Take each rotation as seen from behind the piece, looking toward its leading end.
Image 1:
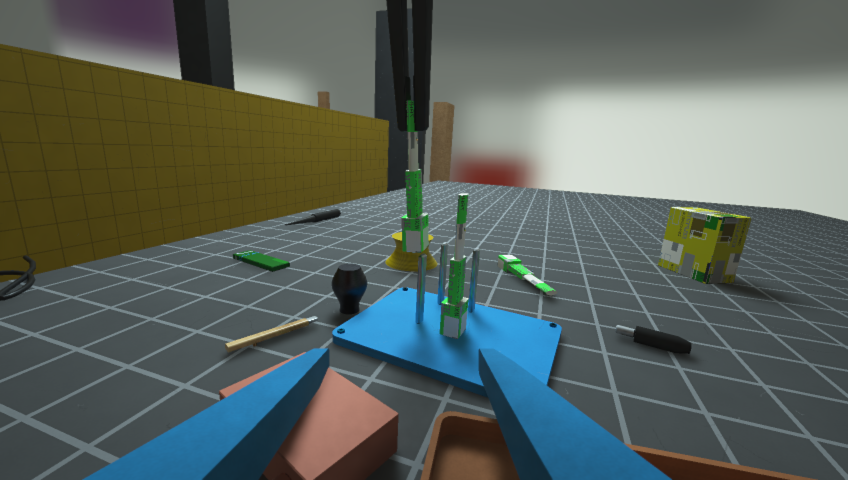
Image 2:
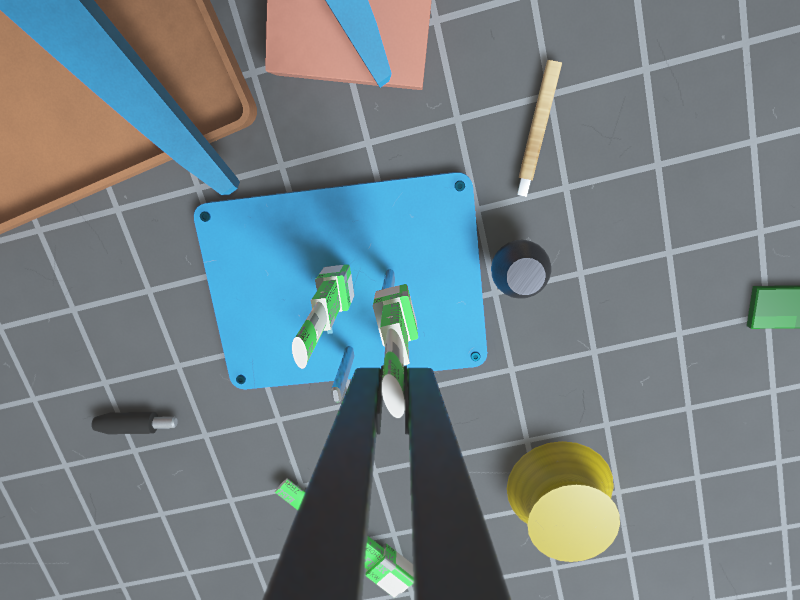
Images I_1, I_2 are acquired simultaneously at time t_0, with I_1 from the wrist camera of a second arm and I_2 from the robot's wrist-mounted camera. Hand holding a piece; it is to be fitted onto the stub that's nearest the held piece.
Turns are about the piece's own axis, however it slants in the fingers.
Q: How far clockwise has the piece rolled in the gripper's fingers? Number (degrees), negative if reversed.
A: -14

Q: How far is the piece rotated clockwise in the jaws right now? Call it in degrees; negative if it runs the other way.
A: -14
